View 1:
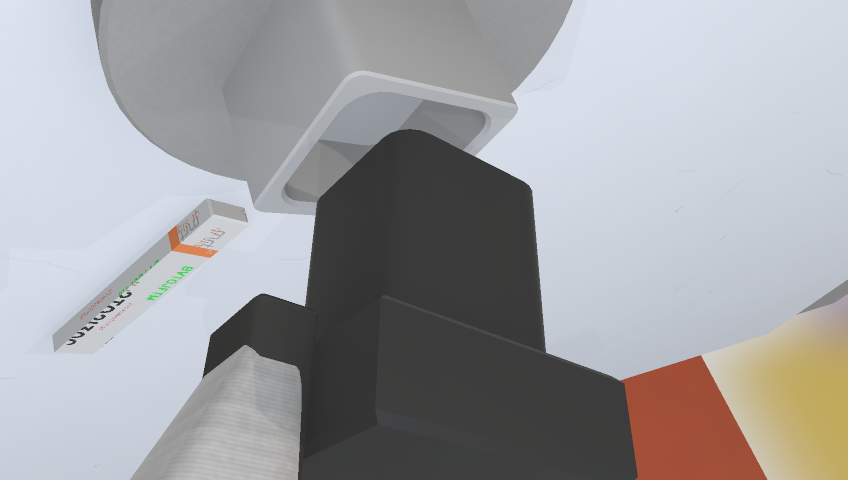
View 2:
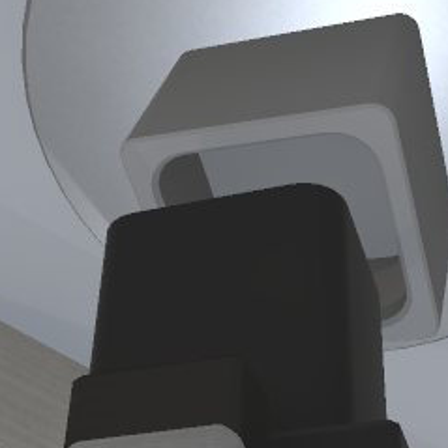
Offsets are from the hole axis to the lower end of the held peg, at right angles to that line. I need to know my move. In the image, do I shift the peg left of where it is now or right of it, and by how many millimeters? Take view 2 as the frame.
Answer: Right of it, 2.5 mm

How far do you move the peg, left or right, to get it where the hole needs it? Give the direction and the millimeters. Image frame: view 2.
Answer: 2.5 mm right

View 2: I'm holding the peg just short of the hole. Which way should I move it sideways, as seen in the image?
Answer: Right.

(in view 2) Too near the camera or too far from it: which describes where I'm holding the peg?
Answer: Too near the camera.

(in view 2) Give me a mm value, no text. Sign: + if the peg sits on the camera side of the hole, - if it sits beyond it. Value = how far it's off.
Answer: 1.4

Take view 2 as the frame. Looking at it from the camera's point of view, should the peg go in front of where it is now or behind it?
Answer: behind

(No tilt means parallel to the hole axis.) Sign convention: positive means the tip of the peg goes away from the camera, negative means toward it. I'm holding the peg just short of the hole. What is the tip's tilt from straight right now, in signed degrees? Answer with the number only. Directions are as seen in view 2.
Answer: -13

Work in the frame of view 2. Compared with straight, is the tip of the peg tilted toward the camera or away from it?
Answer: The tip is tilted 13° toward the camera.

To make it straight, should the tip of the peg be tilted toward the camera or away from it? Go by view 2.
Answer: The tip should be tilted 13° away from the camera.

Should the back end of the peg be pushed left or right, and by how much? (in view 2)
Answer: Left, 16°
